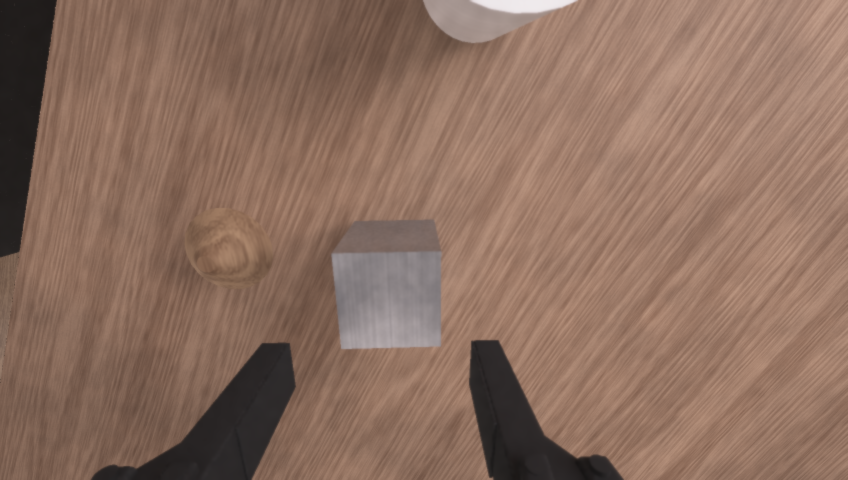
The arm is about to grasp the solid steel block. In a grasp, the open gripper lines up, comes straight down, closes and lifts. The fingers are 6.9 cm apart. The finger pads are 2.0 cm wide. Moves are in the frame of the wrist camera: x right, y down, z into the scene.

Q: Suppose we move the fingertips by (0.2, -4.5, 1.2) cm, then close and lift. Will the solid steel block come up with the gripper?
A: Yes

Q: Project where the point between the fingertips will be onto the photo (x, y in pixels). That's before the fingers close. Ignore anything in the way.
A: (390, 248)

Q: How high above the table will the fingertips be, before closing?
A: 3.0 cm
